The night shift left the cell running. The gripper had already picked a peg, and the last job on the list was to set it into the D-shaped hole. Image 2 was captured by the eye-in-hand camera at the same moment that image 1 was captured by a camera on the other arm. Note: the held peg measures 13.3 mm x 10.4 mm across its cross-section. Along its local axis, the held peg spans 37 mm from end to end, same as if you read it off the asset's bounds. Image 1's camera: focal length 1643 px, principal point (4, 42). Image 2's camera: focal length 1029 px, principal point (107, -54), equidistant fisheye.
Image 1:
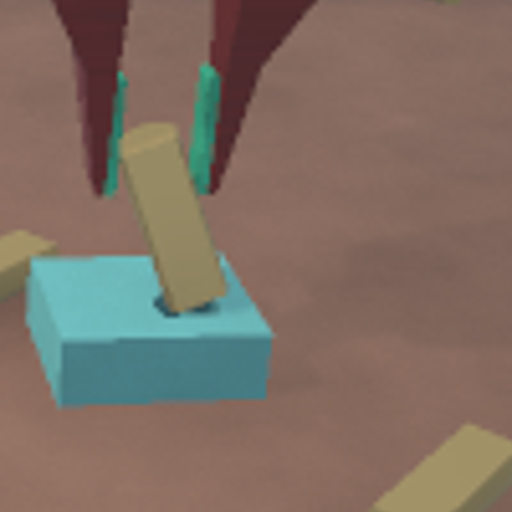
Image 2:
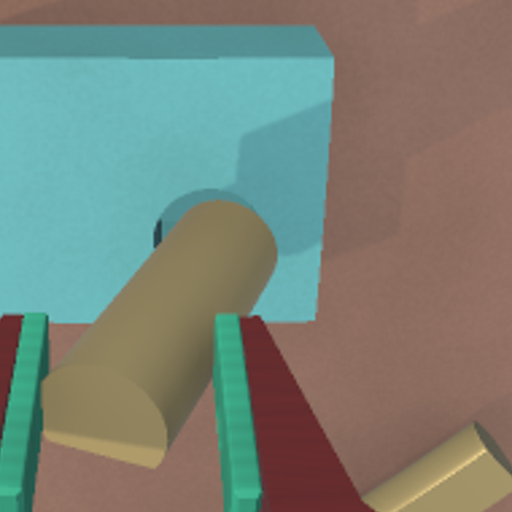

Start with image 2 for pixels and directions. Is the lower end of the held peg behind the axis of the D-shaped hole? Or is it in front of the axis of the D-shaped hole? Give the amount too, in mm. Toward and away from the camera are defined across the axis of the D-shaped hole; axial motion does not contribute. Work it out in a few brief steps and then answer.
Image 2: tip at (225, 249), D-shaped hole at (208, 238)
Image 1: tip at (197, 295), D-shaped hole at (187, 306)
Let g be the gap along the axis, d the offset away from image 2's camera, and s the offset to the right in image 2
s ≈ 1.8 mm
In image 2 it looks 1.6 mm out along the axis: 0.46 g + 0.89 d - 0.01 s = 1.6
In image 1 it looks 2.5 mm out along the axis: 0.89 g - 0.41 d + 0.21 s = 2.5
Solving: g = 2.6 mm, d = 0.5 mm
Final answer: behind, 0.5 mm
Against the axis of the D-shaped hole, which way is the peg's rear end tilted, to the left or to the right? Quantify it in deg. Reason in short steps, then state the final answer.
Tip at (225, 249)
30 mm back along its center line: (131, 381)
If it were straight, that would be at (248, 390)
The difference has a component of 115.3 px to the left
At about 10.38 px/mm, that's 115.3 / 10.38 = 11.1 mm
Its rear end leans asin(11.1 / 30) = 22° that way, so its tip points to the right
Final answer: left, 22 degrees
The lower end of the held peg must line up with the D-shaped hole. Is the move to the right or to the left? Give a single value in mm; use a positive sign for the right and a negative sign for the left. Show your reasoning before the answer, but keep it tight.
Tip at (225, 249), D-shaped hole at (208, 238)
Gap along the axis ≈ 2.6 mm
Pushed straight in, it lands at (223, 239)
Its miss has a component of 14.6 px to the right
Scale that way ≈ 8.07 px/mm
Offset = 14.6 / 8.07 = 1.8 mm
Final answer: -1.8
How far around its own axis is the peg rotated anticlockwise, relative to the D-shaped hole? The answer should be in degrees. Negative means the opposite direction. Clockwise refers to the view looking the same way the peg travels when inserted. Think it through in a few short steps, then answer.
Across its tip, its midline runs from (174, 240) to (277, 257)
Matched to the D-shaped hole, that would run from (174, 240) to (277, 257)
So it's rolled about 0°
Final answer: 0
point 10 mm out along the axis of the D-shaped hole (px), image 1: (191, 262)
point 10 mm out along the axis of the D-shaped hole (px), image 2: (213, 277)
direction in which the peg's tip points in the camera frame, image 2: [0.40, -0.18, 0.90]
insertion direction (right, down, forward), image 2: [0.03, -0.18, 0.98]
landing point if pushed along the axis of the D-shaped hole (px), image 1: (195, 306)
